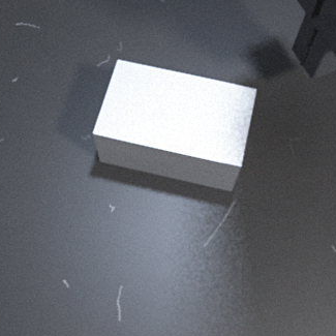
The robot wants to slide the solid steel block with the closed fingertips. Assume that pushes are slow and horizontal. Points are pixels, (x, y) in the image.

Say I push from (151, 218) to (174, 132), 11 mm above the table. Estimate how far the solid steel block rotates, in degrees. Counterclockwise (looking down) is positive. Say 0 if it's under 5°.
0

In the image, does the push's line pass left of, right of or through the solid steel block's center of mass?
Through it

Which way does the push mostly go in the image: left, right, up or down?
up
